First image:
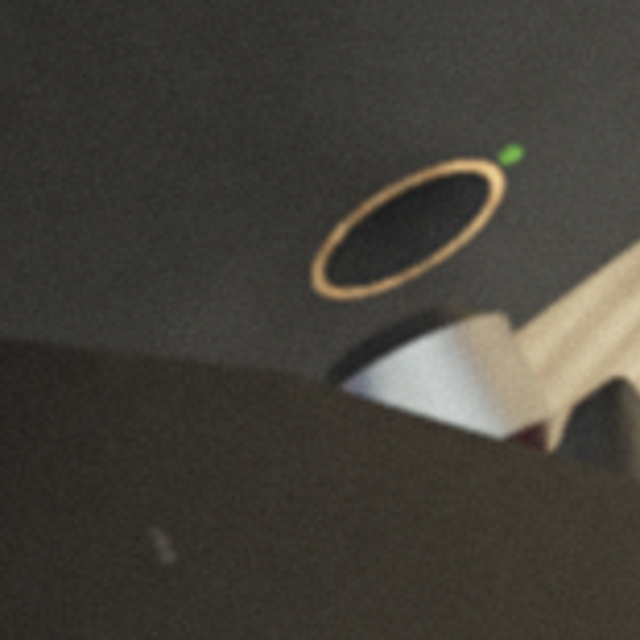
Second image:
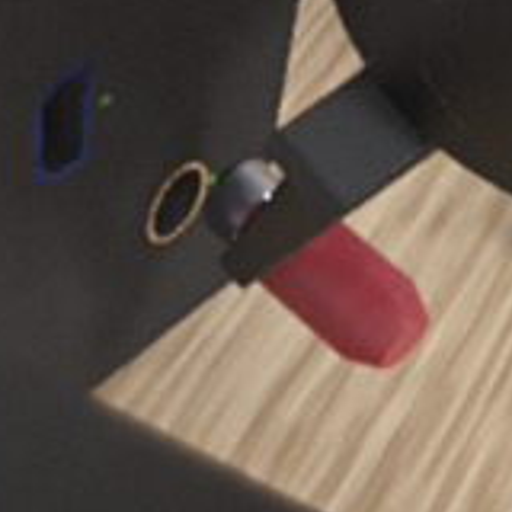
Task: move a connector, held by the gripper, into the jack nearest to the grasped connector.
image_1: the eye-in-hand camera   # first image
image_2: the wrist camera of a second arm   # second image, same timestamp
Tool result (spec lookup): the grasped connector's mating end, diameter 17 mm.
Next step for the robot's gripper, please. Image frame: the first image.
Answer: Swing the connector's rear end 4 deg to the right and 9 deg toward the viewer, pivoting on its tip. Shift the connector 6 mm to the right and 12 mm away from the viewer. Then slide it straight in.

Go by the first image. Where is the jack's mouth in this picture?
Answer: x=408, y=231

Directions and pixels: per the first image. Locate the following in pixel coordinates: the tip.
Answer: x=394, y=339

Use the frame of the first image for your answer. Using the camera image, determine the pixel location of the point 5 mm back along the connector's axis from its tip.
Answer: x=423, y=395

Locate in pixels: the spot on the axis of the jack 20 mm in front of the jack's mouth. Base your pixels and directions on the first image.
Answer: x=521, y=415

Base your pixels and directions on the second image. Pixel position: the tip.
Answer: x=224, y=186

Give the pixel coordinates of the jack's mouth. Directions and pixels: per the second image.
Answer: x=177, y=203

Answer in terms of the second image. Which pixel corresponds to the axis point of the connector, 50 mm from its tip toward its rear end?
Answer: x=403, y=342

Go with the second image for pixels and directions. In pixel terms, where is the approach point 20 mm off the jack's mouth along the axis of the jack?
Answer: x=250, y=247

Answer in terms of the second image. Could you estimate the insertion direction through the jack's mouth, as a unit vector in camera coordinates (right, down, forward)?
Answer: [-0.72, -0.53, 0.45]

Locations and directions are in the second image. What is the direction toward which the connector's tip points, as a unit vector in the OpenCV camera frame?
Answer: [-0.63, -0.66, 0.40]

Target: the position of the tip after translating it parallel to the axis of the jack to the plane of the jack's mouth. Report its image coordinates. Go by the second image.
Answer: x=178, y=159

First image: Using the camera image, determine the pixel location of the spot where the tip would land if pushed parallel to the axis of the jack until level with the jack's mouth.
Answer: x=322, y=216
